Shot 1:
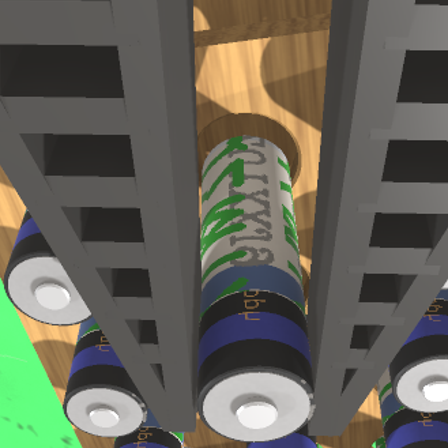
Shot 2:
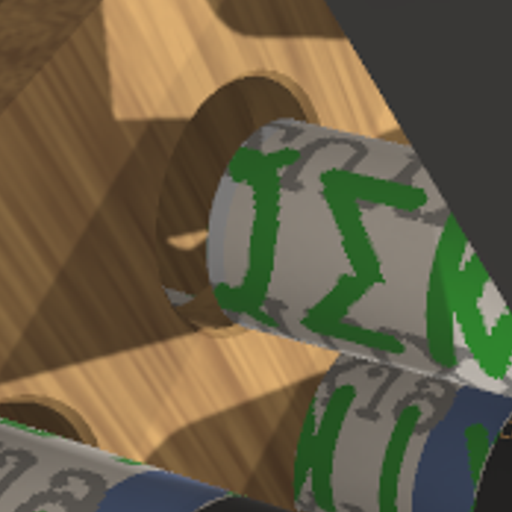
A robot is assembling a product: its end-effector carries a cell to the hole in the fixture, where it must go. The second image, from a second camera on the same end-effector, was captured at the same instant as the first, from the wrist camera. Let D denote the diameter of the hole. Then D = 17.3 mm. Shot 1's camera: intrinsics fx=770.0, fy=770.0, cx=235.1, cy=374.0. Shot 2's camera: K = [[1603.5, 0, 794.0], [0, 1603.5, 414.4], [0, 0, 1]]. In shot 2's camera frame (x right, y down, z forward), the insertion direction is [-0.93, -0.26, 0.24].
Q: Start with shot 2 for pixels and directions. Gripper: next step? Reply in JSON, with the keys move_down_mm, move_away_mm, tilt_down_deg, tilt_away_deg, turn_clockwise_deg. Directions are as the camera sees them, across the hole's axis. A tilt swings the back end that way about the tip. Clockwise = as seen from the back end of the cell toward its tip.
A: {"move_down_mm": -0.8, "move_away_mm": -0.9, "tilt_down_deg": 1, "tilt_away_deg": -1, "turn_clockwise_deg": 0}
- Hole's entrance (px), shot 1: [245, 163]
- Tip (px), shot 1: [245, 173]
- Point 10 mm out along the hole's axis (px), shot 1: [245, 199]
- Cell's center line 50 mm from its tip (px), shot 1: [256, 408]
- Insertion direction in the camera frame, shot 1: [0.01, -0.74, 0.67]
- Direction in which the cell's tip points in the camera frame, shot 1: [-0.02, -0.74, 0.67]
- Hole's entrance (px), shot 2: [247, 206]
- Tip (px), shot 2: [267, 223]
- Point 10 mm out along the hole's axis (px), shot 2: [378, 241]
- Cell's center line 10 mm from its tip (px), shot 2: [400, 256]
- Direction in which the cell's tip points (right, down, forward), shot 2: [-0.95, -0.24, 0.22]
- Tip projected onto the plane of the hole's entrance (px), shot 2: [252, 219]
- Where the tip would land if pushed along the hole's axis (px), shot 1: [245, 169]

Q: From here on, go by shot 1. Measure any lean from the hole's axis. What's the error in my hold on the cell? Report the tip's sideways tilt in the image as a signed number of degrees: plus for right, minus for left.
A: -2°

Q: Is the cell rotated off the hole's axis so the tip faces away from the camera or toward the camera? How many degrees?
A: 0°
